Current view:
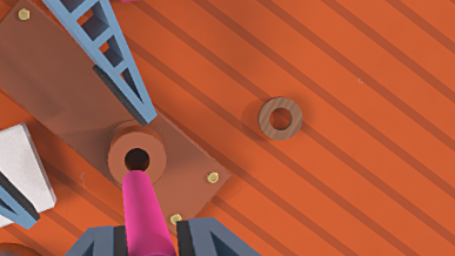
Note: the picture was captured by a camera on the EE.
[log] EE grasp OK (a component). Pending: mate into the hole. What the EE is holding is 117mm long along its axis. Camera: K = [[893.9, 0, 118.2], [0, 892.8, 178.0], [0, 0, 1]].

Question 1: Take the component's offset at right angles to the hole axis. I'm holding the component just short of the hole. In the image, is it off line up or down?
up
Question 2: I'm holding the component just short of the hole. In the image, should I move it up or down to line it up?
down
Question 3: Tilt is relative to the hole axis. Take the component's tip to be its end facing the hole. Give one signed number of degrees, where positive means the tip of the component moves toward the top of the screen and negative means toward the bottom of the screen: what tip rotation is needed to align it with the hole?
2.7
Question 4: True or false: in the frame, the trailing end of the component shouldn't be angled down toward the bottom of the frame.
False
